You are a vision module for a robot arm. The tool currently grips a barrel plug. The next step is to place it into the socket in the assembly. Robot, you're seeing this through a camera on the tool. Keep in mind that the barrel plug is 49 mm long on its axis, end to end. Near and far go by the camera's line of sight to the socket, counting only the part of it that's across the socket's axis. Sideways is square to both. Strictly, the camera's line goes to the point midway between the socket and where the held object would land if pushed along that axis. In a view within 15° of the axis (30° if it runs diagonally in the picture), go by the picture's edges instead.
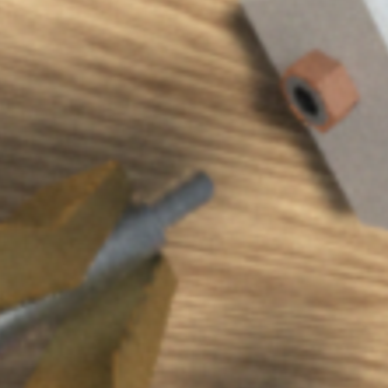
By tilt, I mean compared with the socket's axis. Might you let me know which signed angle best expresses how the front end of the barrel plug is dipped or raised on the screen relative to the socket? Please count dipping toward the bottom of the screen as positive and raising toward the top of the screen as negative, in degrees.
+4°
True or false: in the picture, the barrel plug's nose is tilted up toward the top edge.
False
